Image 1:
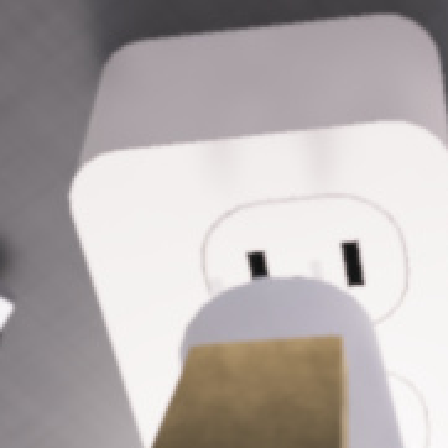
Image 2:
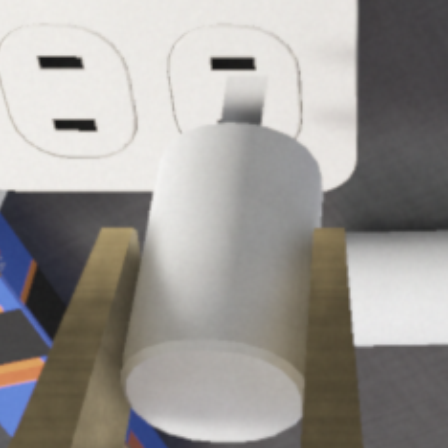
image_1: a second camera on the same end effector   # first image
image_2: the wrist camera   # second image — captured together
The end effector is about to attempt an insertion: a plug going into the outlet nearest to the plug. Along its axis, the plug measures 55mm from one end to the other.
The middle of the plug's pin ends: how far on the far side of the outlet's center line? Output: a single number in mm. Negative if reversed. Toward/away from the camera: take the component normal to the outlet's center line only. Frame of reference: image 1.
-3
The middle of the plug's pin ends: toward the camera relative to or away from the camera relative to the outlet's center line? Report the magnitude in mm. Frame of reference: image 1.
3 mm toward
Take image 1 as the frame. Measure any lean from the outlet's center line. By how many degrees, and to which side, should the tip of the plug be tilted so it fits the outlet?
6.9° to the right
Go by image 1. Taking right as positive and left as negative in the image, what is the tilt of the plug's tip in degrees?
-6.9°
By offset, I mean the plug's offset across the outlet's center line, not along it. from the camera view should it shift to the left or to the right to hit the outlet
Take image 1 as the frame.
to the right
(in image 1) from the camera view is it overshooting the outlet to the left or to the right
to the left
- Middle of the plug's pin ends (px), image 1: (269, 287)
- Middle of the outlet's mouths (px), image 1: (306, 269)
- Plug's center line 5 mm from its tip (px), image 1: (272, 309)
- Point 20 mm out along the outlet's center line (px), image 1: (304, 357)
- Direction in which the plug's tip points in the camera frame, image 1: [-0.19, -0.67, 0.72]
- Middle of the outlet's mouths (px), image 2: (236, 95)
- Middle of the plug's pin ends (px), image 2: (251, 107)
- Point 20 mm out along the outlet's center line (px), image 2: (224, 171)
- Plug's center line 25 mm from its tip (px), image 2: (236, 224)
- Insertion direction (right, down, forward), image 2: [0.01, -0.72, 0.69]
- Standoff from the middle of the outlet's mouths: 9 mm
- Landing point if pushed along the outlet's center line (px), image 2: (255, 75)
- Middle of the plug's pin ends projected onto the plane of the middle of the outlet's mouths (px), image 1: (271, 249)
